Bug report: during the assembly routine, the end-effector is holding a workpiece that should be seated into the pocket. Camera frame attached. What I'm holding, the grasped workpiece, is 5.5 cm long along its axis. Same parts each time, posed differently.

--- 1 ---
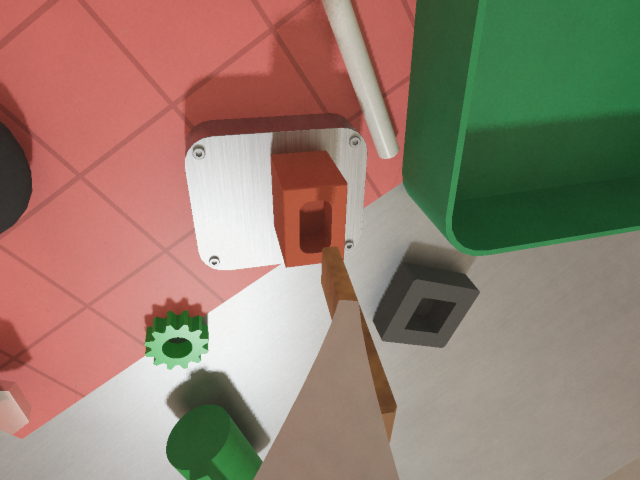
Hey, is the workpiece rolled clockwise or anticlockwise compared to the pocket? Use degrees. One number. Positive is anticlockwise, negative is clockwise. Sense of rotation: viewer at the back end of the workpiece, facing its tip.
0
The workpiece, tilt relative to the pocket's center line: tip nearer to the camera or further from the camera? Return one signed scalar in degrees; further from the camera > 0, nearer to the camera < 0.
-1

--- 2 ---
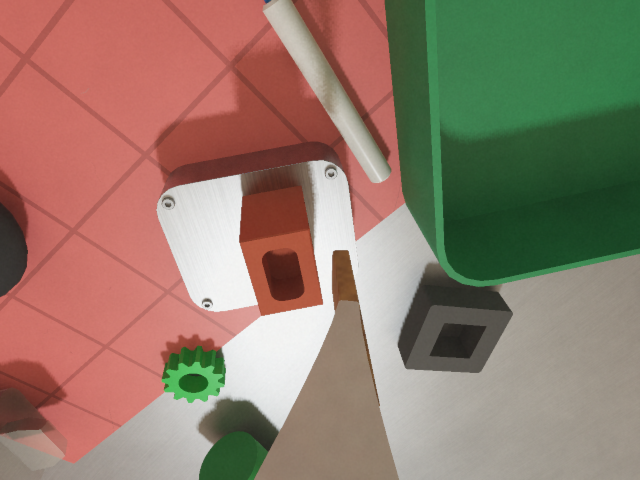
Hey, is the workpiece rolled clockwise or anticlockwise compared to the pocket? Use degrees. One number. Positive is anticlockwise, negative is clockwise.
-9
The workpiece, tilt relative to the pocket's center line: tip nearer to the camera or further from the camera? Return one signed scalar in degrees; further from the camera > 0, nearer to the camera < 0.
1

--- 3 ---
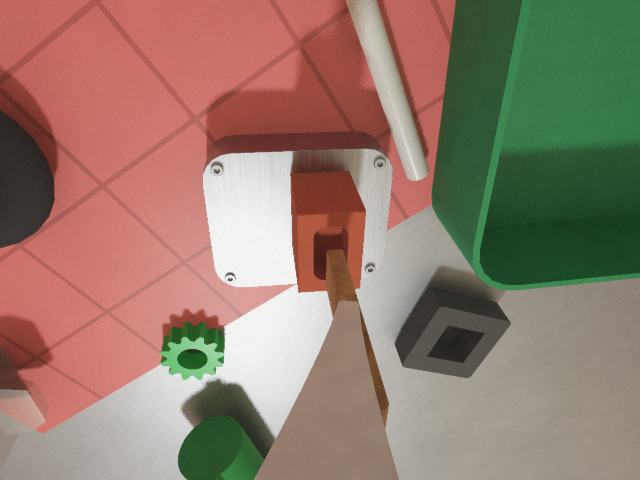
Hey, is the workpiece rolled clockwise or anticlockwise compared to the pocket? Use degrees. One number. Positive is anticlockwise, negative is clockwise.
0
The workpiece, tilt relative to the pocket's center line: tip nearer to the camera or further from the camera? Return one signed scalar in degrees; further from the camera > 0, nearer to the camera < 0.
0

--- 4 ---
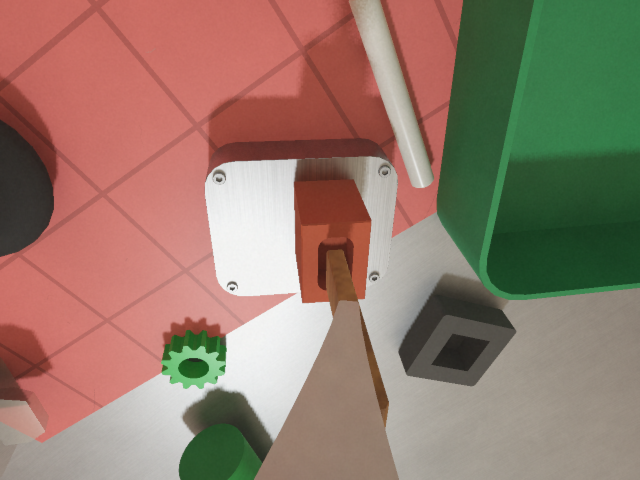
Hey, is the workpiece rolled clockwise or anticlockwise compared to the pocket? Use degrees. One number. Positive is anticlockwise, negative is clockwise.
0
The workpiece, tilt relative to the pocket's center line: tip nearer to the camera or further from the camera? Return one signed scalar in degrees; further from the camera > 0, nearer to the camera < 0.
0

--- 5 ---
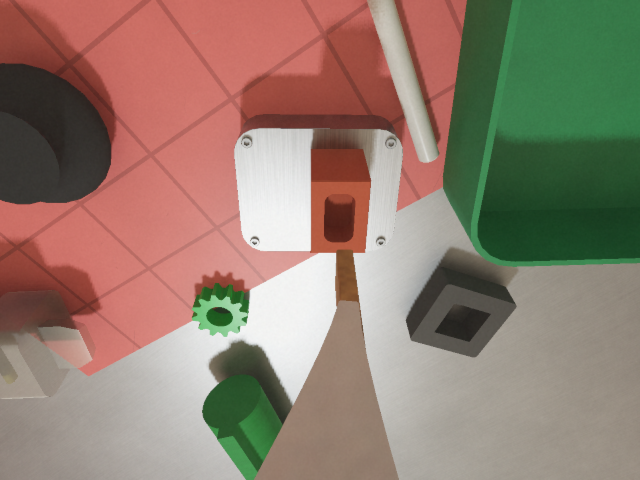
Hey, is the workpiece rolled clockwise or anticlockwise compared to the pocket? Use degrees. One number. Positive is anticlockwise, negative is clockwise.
0
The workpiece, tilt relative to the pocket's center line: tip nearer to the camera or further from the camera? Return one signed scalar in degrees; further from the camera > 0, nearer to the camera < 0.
0
